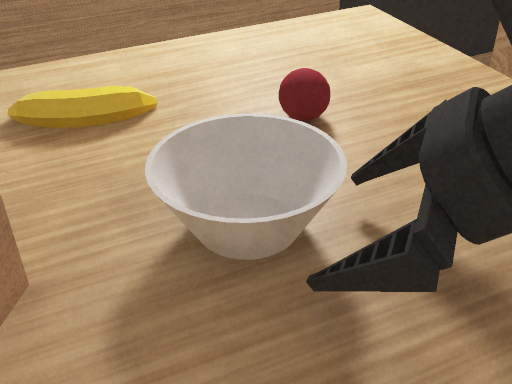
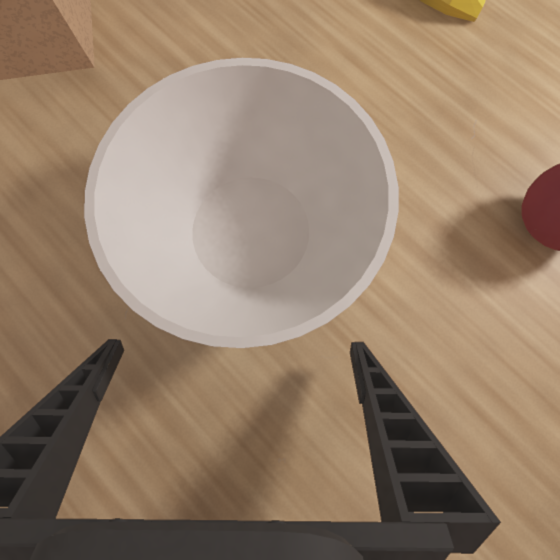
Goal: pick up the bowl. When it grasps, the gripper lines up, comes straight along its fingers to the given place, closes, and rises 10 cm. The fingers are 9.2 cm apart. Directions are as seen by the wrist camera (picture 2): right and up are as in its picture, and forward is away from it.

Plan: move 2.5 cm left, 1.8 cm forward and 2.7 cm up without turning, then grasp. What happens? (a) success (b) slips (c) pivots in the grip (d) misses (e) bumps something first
e
